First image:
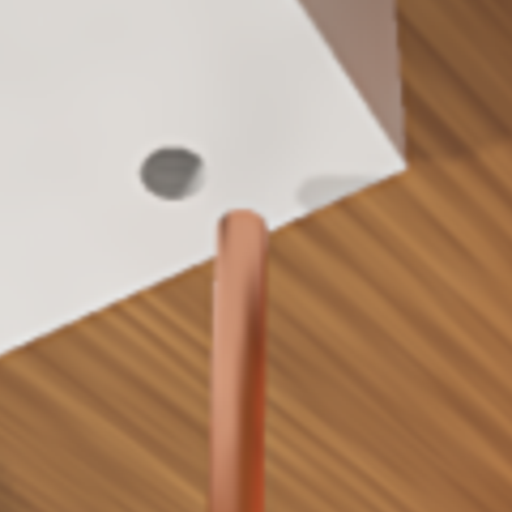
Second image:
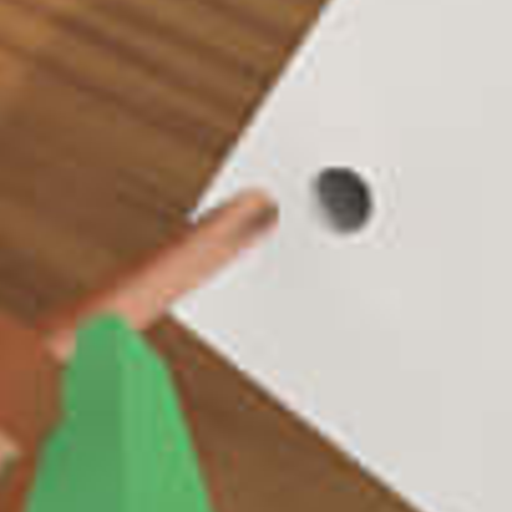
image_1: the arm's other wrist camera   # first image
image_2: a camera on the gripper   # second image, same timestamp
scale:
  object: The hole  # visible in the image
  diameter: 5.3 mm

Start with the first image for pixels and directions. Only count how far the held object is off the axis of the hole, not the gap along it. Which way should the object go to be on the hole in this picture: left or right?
left
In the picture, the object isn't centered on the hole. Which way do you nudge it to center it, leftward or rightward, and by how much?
Leftward, 5.2 mm
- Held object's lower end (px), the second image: (254, 213)
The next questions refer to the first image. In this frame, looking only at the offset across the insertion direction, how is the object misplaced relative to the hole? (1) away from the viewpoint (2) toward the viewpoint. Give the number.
1
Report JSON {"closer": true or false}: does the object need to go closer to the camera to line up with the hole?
{"closer": true}
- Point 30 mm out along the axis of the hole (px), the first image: (172, 473)
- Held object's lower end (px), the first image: (242, 229)
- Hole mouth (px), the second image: (339, 200)
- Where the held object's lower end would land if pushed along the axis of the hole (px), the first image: (241, 192)
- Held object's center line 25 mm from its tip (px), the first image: (236, 477)
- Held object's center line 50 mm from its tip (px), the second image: (17, 377)
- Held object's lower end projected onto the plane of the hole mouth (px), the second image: (269, 203)
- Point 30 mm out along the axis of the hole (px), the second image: (216, 285)
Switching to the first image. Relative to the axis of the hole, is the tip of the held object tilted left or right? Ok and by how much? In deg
Right, 1.6°
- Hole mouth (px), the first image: (173, 174)
